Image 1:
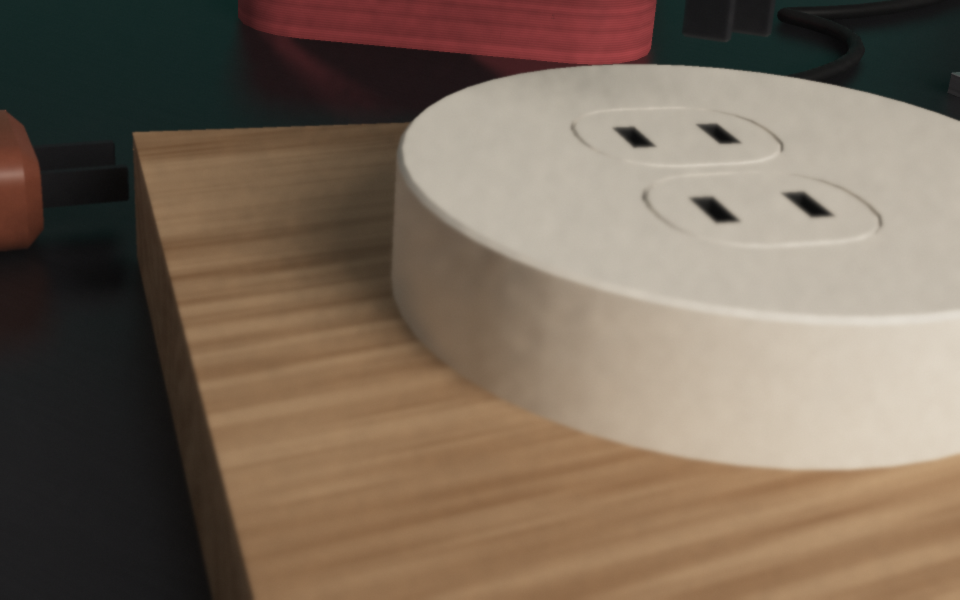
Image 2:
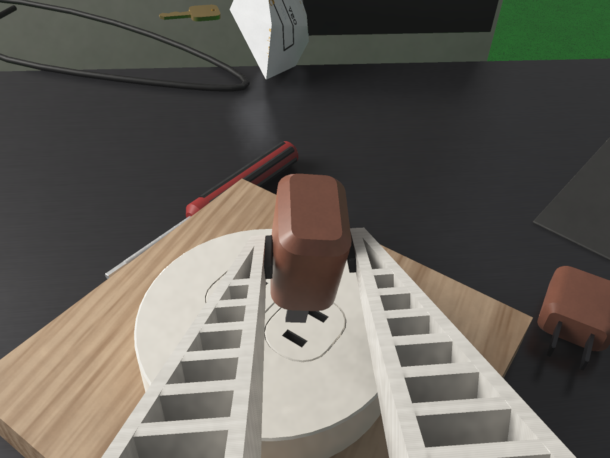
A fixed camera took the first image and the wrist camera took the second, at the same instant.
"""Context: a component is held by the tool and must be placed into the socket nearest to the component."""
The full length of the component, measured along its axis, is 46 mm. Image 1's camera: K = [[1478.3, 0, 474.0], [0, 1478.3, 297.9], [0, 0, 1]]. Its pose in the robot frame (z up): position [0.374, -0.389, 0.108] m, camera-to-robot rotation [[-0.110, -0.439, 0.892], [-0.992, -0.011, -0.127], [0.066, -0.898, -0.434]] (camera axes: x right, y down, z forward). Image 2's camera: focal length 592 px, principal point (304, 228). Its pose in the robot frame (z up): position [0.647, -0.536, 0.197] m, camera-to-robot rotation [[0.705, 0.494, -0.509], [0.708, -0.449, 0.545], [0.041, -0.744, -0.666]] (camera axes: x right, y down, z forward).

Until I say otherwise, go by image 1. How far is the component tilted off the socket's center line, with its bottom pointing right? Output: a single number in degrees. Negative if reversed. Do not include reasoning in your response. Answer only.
1
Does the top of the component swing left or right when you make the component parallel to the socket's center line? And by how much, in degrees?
1° right
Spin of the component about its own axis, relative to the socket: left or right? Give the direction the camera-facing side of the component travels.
right
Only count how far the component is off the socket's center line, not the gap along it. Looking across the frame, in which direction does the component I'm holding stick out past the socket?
To the right.
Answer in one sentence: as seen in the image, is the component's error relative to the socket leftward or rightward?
Its error is rightward.
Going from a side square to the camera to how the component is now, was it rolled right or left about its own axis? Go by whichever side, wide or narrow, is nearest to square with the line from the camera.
left
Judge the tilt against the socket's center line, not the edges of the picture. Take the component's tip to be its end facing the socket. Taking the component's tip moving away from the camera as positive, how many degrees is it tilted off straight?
-9°
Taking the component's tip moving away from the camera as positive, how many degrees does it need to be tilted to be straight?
9°
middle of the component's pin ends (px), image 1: (727, 36)
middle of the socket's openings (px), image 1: (676, 135)
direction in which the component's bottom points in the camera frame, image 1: [-0.08, 0.95, 0.29]
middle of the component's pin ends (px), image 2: (294, 303)
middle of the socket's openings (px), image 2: (305, 326)
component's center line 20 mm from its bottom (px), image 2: (302, 265)
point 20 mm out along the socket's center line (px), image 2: (308, 285)
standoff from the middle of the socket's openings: 14.4 mm
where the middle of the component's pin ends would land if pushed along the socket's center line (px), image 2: (293, 332)
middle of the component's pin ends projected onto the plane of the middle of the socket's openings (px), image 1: (712, 138)
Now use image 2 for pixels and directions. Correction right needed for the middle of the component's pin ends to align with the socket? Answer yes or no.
yes
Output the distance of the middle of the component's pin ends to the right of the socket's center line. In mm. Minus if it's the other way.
-3.9
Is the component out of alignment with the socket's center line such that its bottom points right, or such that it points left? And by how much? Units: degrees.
5° left
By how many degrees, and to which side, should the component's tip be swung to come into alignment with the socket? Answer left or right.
5 degrees, right
